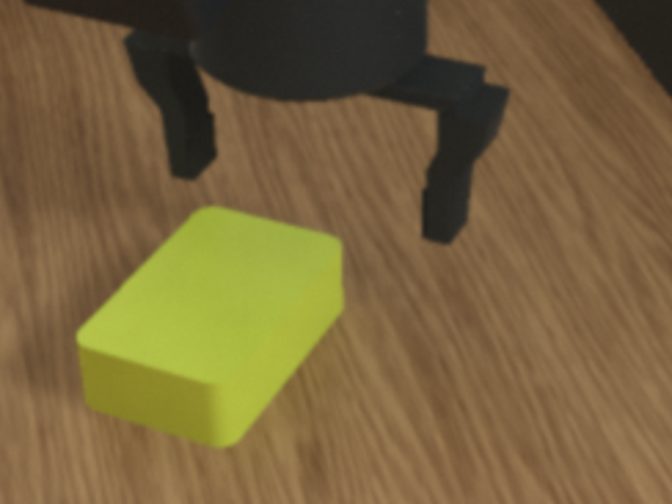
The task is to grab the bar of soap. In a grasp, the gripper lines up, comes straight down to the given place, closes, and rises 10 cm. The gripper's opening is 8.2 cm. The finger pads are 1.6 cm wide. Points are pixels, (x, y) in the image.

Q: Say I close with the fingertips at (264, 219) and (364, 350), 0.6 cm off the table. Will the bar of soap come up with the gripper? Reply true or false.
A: false
